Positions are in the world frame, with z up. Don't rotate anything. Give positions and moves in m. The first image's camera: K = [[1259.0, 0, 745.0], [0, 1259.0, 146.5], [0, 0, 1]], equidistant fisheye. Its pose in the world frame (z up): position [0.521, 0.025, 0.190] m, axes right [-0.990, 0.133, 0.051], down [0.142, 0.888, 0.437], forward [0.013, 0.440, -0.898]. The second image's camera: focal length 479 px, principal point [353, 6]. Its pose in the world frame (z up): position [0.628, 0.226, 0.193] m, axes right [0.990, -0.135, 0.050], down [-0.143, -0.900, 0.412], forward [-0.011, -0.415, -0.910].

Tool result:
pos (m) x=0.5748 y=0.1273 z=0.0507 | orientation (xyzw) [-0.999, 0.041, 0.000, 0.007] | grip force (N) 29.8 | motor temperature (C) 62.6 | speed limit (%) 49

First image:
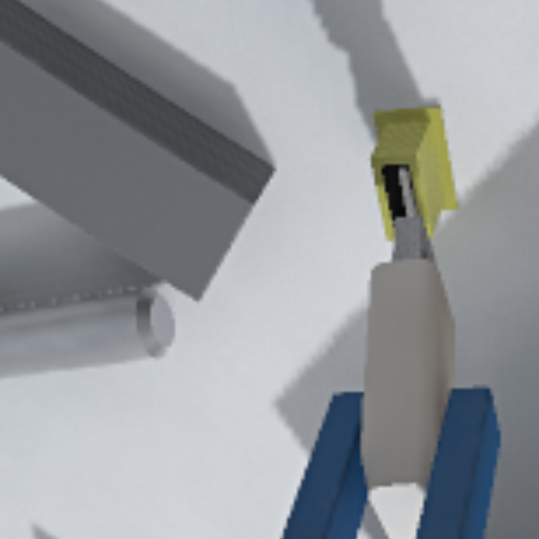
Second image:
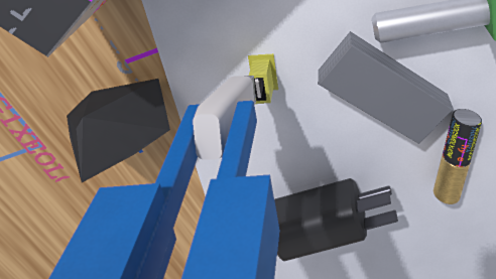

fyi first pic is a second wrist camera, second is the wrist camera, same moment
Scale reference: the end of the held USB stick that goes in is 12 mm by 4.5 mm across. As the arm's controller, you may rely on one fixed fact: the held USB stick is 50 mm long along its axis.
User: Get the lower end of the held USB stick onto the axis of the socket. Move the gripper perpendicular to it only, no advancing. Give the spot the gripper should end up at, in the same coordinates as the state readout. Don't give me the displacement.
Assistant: x=0.5773 y=0.1225 z=0.0507
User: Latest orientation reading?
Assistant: [-0.999, 0.041, 0.000, 0.007]
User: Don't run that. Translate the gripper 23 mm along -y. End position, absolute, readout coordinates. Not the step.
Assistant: x=0.5748 y=0.1043 z=0.0507
